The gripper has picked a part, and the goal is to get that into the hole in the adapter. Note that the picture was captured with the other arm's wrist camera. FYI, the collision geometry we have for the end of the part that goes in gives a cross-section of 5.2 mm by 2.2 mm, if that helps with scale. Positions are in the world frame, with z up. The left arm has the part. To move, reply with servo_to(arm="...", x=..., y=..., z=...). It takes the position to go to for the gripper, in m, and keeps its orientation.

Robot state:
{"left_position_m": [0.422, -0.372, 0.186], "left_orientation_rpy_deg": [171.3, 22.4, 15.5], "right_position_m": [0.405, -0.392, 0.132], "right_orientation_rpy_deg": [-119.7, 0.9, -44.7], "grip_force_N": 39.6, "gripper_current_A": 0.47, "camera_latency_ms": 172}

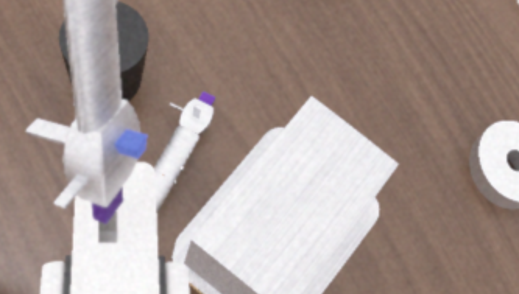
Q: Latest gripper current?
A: 0.47 A
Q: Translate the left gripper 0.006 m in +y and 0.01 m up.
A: servo_to(arm="left", x=0.422, y=-0.366, z=0.196)
